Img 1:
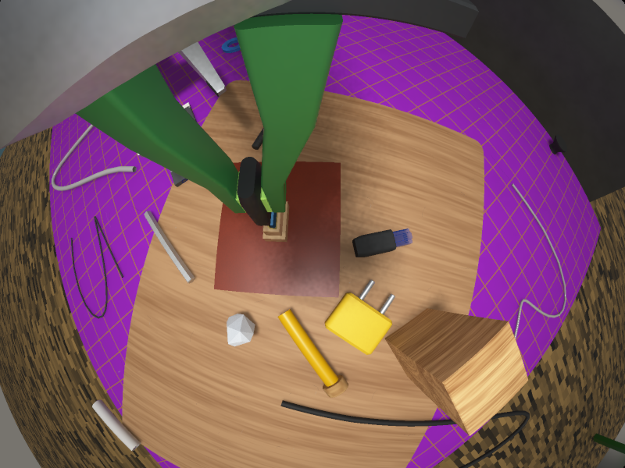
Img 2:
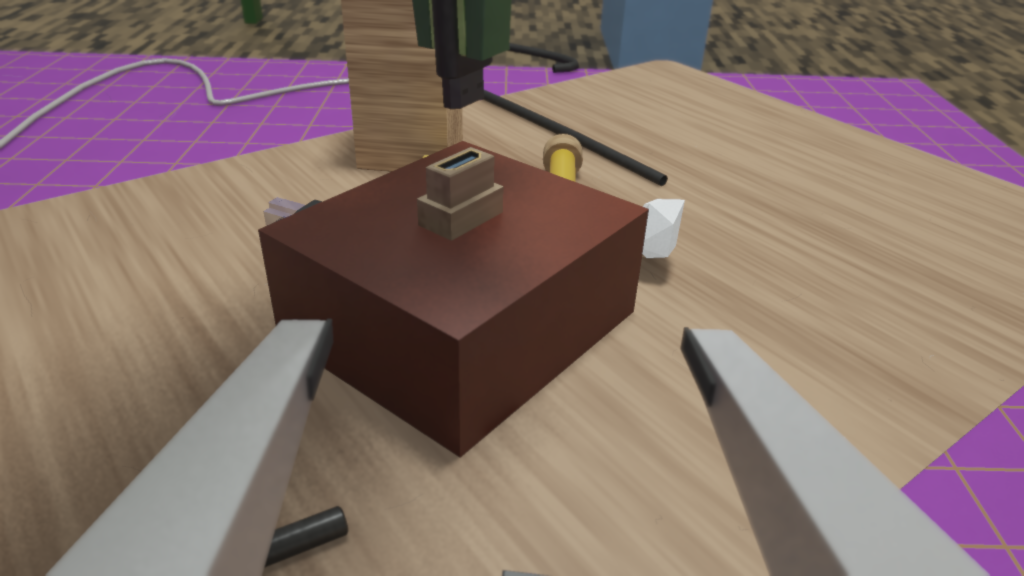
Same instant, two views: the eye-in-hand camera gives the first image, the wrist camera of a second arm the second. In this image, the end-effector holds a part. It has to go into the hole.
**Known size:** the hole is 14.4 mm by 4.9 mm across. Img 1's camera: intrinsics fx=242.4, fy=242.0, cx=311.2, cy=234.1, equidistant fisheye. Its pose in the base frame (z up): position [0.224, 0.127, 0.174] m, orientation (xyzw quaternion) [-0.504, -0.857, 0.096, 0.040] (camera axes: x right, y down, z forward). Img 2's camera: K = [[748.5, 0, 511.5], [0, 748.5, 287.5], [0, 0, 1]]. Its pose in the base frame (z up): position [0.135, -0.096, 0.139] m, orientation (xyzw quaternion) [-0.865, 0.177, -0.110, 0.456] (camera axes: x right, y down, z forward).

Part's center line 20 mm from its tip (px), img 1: (257, 195)
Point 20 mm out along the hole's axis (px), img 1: (264, 202)

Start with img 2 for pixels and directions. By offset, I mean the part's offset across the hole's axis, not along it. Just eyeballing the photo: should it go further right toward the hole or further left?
It should go further left.
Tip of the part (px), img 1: (266, 211)
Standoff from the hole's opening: 16 mm
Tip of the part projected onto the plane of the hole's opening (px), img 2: (466, 156)
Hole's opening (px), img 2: (460, 160)
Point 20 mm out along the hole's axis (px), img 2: (459, 91)
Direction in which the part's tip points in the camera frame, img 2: [0.01, 0.83, 0.56]

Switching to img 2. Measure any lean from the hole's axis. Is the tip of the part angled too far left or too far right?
Too far right

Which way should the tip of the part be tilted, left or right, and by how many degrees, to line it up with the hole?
Left, 2 degrees
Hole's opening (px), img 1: (272, 215)
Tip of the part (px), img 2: (466, 101)
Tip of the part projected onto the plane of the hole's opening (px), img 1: (272, 220)

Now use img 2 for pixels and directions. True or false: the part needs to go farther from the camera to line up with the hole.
False

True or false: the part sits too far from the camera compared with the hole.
True
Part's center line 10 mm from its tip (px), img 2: (465, 65)

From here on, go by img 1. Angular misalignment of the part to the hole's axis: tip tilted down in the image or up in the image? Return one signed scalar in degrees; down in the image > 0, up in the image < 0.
+1

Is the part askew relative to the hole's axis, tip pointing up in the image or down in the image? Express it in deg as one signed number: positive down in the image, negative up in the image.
+1
